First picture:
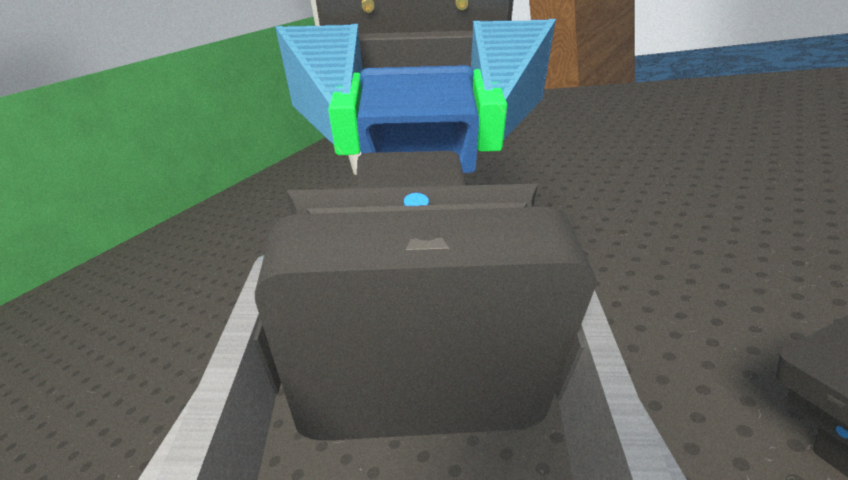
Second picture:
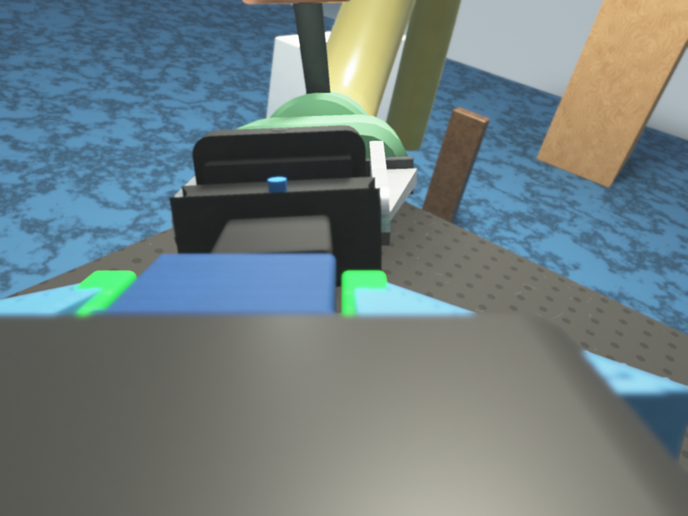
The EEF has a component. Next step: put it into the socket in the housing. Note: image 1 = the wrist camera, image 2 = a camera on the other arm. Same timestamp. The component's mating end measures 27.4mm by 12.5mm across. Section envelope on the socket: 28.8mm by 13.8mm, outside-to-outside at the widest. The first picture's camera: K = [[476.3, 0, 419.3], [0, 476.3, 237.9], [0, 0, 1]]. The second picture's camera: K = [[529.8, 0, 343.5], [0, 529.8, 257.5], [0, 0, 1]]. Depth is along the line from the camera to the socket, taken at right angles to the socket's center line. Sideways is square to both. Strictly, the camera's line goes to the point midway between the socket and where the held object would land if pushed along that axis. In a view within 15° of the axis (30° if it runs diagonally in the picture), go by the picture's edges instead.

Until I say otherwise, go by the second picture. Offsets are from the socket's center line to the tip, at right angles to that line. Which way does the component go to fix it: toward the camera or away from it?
Away from the camera, 1.2 mm.
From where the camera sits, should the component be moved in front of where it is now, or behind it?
behind
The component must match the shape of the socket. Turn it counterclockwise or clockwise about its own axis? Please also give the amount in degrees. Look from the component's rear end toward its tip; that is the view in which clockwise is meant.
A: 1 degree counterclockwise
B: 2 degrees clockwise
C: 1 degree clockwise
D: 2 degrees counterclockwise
D
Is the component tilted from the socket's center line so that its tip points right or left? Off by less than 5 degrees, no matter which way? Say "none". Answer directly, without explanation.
none
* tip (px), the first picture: (408, 170)
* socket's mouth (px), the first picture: (418, 146)
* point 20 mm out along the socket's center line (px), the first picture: (419, 186)
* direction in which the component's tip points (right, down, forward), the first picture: [-0.07, -0.66, 0.75]
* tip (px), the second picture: (272, 277)
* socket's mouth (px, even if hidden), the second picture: (249, 300)
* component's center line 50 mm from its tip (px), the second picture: (284, 215)
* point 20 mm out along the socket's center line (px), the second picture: (263, 266)
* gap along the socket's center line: 12.5 mm
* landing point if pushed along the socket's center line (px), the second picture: (264, 300)
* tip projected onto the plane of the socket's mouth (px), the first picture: (408, 146)
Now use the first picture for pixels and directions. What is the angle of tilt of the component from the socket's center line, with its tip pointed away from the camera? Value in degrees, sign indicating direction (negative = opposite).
+1
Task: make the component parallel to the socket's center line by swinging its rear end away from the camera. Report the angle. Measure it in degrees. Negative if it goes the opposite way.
+1
